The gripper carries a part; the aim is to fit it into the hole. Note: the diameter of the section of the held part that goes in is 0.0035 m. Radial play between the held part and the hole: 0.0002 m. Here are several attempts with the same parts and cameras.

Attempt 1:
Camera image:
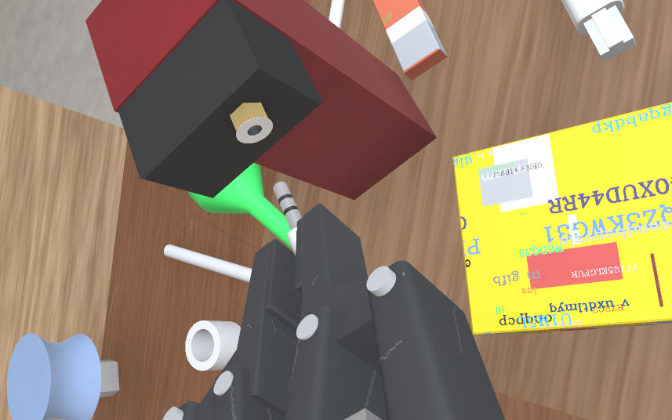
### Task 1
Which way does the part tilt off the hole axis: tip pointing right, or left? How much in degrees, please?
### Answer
0 degrees
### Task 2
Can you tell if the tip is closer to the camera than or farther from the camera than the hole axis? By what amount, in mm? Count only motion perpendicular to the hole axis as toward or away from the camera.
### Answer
0.0 mm

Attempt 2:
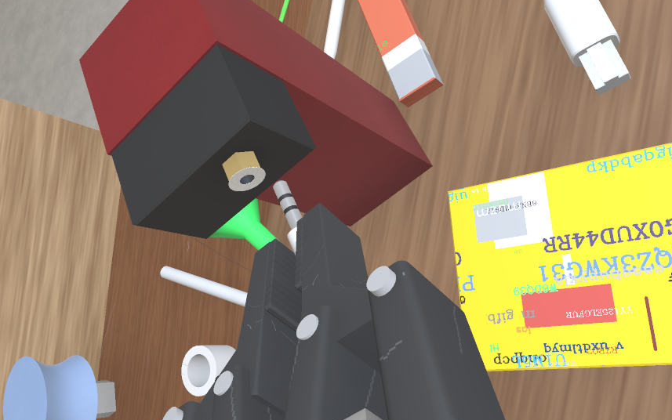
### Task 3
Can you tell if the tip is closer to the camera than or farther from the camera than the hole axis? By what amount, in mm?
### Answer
Closer, 5.1 mm

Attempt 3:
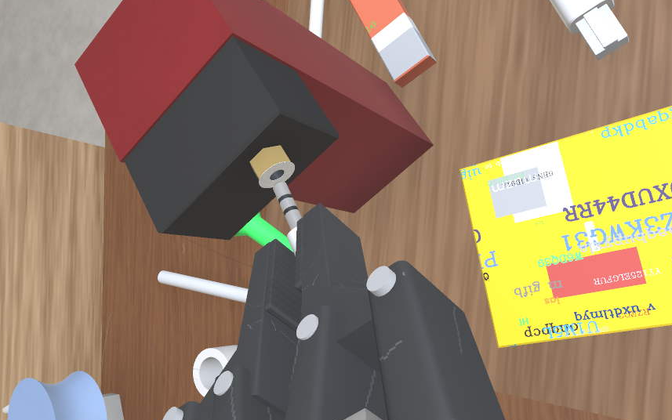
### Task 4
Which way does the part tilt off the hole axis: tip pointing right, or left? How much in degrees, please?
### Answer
Right, 6 degrees
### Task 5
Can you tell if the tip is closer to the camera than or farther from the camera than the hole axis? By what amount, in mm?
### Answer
Closer, 0.7 mm

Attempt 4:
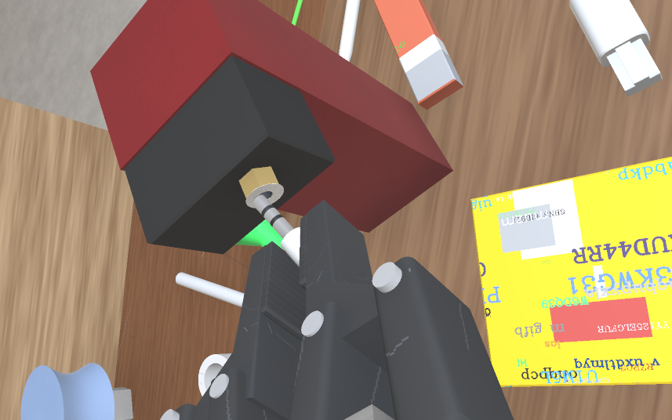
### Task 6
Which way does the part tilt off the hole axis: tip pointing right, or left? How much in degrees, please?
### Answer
Left, 16 degrees
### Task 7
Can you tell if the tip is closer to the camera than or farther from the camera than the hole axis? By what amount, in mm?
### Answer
Closer, 1.0 mm

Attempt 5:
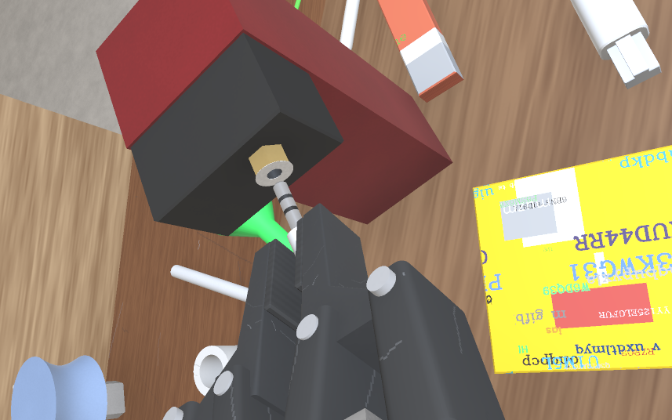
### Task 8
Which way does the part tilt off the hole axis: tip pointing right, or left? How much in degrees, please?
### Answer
0 degrees
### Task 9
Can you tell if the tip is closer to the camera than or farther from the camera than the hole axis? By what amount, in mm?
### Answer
0.0 mm

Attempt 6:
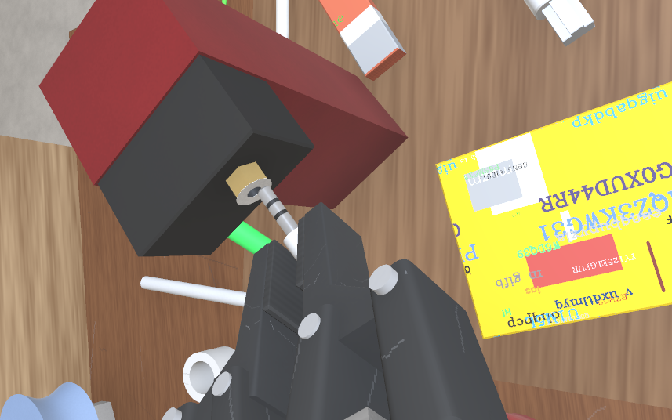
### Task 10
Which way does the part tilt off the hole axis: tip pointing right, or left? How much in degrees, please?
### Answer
Left, 1 degree
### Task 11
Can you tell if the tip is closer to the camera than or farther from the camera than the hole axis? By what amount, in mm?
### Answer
Closer, 2.4 mm

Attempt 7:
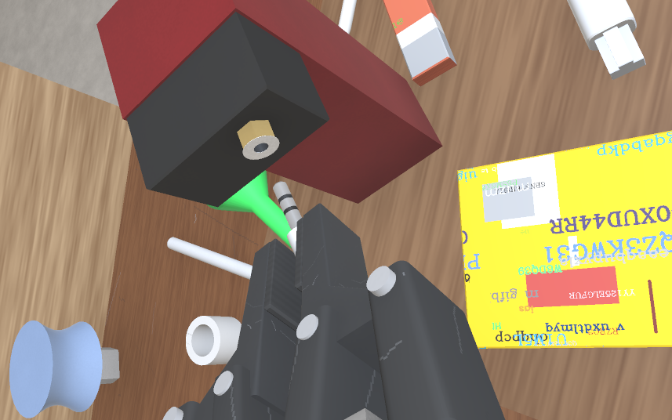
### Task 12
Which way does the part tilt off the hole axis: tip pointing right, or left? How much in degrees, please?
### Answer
Left, 2 degrees
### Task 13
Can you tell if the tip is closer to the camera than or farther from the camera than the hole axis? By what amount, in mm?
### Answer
Closer, 3.6 mm

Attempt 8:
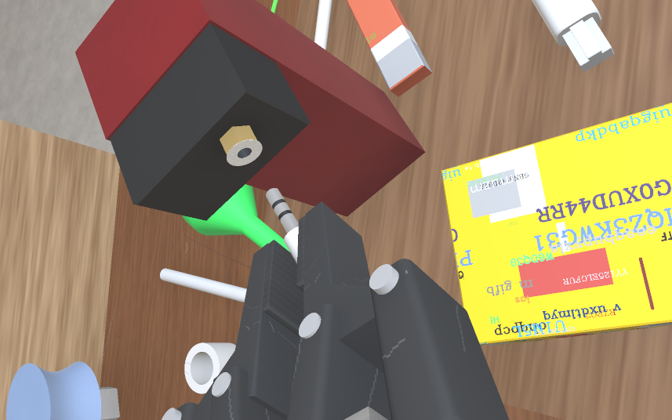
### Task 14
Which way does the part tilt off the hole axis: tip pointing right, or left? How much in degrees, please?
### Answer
Left, 3 degrees
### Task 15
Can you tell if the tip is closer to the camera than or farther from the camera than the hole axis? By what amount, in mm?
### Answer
Closer, 2.5 mm
